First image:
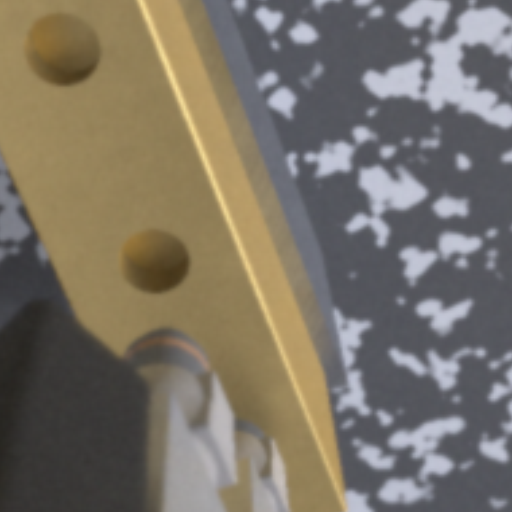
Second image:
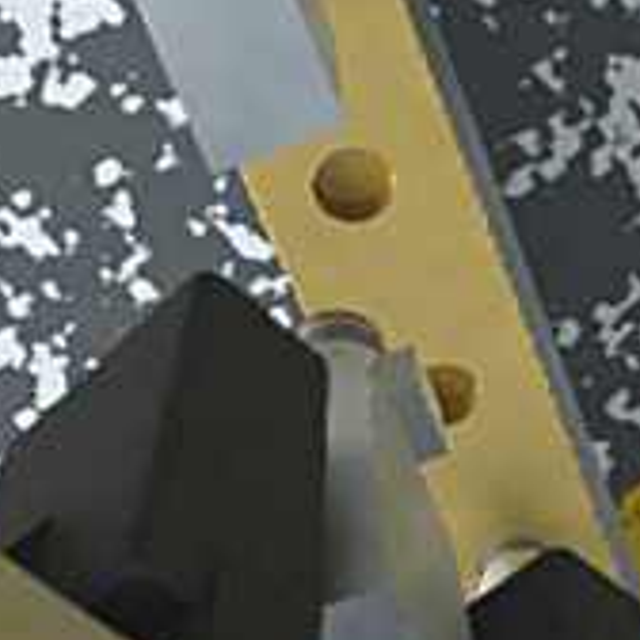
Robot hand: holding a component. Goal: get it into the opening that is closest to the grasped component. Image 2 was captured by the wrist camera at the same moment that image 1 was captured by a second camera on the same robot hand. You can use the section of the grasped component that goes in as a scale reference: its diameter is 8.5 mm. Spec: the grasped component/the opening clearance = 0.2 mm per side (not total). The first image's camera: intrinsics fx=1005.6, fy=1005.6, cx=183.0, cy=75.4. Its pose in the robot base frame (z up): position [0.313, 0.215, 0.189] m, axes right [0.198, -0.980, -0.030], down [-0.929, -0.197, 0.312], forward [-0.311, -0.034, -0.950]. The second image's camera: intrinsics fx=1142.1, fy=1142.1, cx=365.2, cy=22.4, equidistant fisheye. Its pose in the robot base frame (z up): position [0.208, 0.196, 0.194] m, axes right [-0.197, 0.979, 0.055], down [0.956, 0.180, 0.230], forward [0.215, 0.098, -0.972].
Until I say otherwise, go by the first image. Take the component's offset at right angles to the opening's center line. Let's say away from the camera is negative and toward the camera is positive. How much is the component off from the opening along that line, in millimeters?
+4.5 mm

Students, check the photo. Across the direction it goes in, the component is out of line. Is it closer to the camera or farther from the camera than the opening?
Closer
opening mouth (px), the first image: [154, 261]
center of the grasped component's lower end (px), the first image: [166, 354]
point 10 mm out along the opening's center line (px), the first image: [149, 304]
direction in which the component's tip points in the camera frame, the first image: [0.03, -0.31, 0.95]
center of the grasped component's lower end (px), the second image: [336, 339]
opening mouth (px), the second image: [353, 185]
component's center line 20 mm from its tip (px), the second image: [345, 469]
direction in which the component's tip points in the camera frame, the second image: [-0.05, -0.23, 0.97]
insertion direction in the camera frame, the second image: [-0.05, -0.23, 0.97]
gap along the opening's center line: 26.4 mm
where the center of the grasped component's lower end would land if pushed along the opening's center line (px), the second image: [328, 222]
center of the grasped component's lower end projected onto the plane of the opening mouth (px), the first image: [176, 230]
